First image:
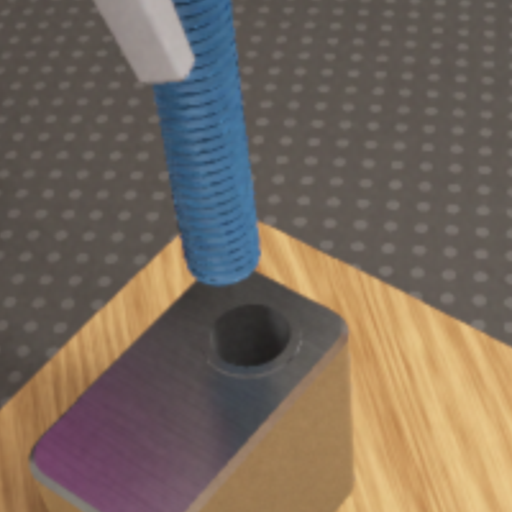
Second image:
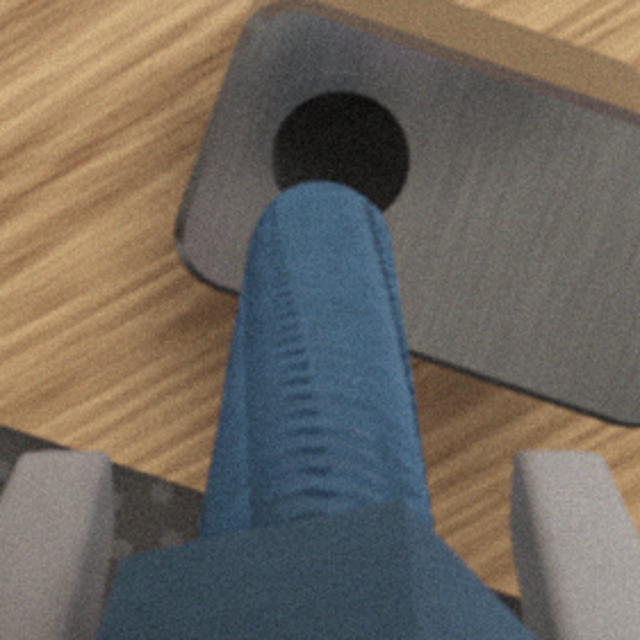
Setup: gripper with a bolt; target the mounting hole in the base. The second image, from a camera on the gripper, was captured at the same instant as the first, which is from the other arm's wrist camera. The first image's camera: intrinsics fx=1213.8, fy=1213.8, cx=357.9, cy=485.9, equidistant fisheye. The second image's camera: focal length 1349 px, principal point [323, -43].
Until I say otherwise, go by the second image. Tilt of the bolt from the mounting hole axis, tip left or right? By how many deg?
0.0°

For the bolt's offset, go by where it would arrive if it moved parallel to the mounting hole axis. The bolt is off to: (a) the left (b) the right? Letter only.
a

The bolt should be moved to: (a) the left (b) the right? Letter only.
b

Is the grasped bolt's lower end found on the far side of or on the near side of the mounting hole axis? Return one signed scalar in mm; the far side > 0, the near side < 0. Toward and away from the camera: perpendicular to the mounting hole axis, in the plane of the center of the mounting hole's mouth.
5

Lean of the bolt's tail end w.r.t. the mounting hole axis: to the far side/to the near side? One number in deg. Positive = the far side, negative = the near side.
0.0
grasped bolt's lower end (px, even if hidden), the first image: [223, 259]
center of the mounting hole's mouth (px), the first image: [250, 334]
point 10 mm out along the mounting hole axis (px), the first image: [246, 304]
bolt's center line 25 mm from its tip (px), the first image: [209, 170]
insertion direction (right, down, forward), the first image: [0.02, 0.53, 0.85]
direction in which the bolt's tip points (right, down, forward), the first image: [0.02, 0.53, 0.85]
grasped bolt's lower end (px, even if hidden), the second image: [319, 247]
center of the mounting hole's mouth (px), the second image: [340, 159]
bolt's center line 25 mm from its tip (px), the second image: [319, 332]
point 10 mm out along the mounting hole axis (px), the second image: [341, 180]
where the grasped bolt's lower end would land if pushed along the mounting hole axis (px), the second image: [320, 197]
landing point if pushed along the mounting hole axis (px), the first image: [233, 321]
